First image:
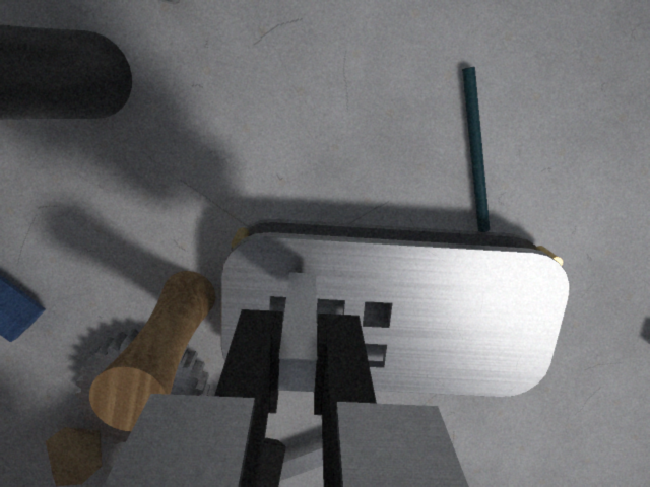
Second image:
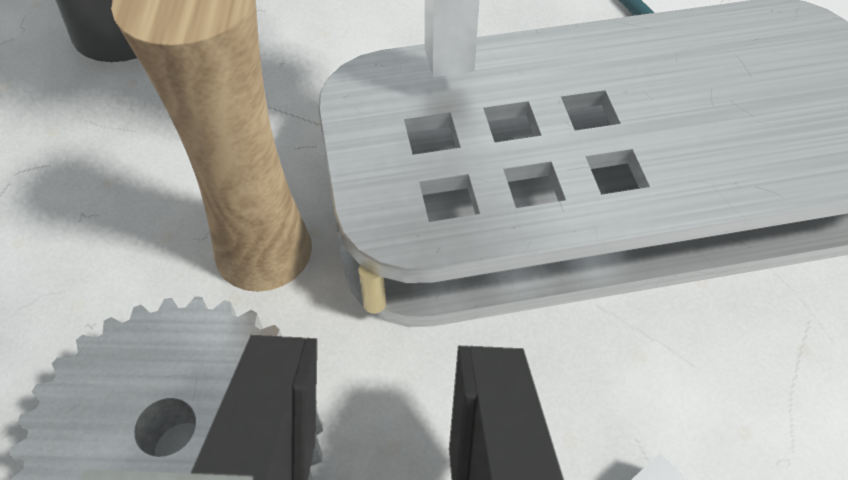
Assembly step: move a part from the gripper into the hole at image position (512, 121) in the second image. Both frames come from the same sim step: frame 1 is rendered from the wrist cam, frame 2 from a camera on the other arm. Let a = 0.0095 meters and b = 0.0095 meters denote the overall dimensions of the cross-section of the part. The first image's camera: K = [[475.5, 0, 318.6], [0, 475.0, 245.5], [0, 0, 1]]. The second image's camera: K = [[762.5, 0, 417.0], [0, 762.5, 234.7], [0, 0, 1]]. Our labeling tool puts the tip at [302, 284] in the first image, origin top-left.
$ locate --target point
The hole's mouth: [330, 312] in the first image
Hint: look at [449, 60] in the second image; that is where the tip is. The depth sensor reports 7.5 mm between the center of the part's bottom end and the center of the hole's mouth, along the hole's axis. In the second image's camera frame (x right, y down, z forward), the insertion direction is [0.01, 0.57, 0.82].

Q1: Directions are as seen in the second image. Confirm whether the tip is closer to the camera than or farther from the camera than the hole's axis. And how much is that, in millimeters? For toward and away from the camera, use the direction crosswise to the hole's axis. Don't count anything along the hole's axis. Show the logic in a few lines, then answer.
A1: The second image: tip at [449, 60], hole at [512, 121]
The first image: tip at [302, 284], hole at [330, 312]
Let g be the gap along the axis, d the offset away from the second image's camera, and s the offset to the right in the second image
s ≈ -15.3 mm
In the second image it looks 11.9 mm out along the axis: 0.69 g + 0.72 d + 0.05 s = 11.9
In the first image it looks -10.6 mm out along the axis: 0.45 g - 0.81 d + 0.38 s = -10.6
Solving: g = 7.7 mm, d = 10.2 mm
Final answer: farther, 10.2 mm
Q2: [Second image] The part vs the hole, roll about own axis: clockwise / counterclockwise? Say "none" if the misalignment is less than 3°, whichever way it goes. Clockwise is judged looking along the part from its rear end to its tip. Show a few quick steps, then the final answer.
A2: Across its tip, its midline runs from [428, 63] to [469, 57]
Matched to the hole, that would run from [428, 63] to [469, 57]
So it's rolled about 0°
Final answer: none
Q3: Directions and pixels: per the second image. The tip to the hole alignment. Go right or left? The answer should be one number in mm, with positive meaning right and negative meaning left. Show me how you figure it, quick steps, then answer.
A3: Tip at [449, 60], hole at [512, 121]
Gap along the axis ≈ 7.5 mm
Pushed straight in, it lands at [448, 84]
Its miss has a component of 66.6 px left
Scale that way ≈ 4.36 px/mm
Offset = 66.6 / 4.36 = 15.3 mm
Final answer: +15.3
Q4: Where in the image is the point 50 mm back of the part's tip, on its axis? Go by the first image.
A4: [297, 360]
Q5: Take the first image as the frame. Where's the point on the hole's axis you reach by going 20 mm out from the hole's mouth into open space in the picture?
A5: [332, 338]
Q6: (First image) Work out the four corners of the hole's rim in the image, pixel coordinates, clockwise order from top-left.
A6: [317, 298], [345, 300], [343, 325], [315, 323]
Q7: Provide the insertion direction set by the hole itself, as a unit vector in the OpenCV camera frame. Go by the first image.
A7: [-0.01, -0.32, 0.95]
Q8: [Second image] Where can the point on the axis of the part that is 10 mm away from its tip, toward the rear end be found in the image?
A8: [450, 25]
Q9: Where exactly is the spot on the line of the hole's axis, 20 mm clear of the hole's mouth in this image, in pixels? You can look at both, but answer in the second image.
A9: [521, 53]
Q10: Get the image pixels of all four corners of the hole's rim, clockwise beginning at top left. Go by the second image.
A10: [483, 107], [528, 101], [541, 135], [494, 142]
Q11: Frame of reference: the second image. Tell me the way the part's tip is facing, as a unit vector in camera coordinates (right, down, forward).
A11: [0.01, 0.57, 0.82]
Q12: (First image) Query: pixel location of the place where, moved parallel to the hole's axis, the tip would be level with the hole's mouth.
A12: [302, 276]
